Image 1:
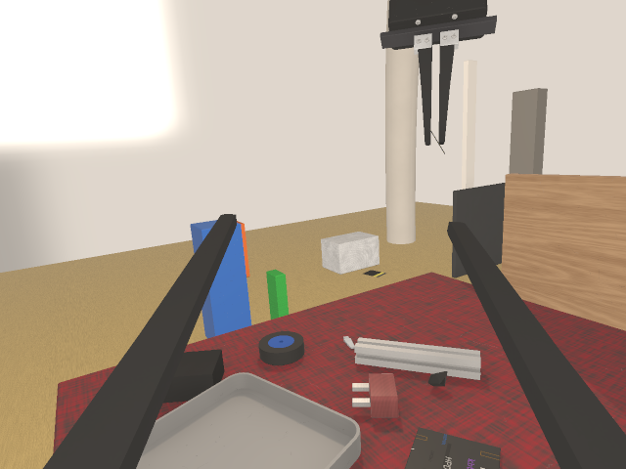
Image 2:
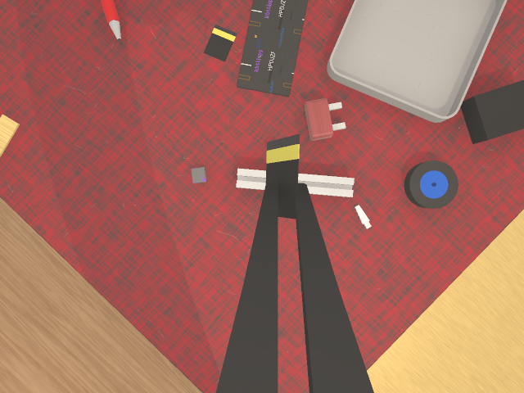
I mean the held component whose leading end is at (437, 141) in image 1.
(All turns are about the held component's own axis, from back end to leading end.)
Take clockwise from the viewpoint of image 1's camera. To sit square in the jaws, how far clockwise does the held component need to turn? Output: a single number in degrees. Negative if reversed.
30
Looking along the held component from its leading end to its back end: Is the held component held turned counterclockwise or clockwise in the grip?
Counterclockwise
